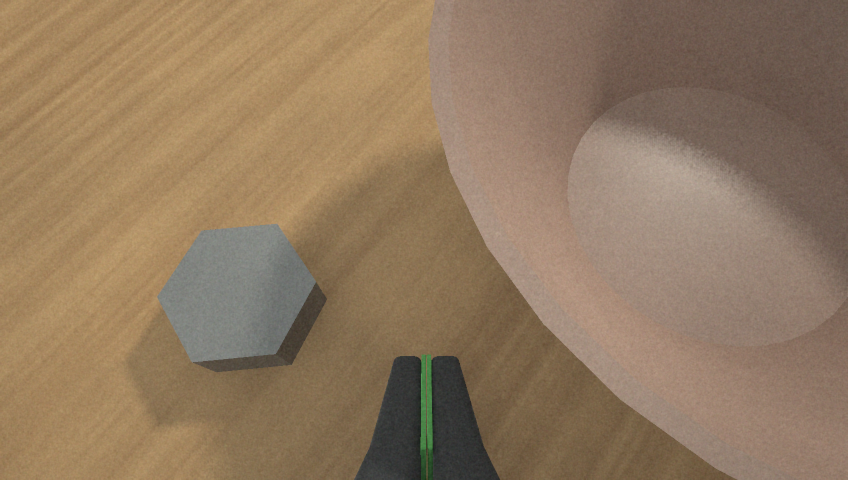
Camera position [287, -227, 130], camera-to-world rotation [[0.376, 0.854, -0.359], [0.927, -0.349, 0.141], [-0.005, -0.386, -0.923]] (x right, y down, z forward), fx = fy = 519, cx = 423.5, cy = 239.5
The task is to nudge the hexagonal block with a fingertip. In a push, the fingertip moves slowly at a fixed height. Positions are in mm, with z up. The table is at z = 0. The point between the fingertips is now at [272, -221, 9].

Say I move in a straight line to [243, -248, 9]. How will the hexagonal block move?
It slides along with almost no turn.
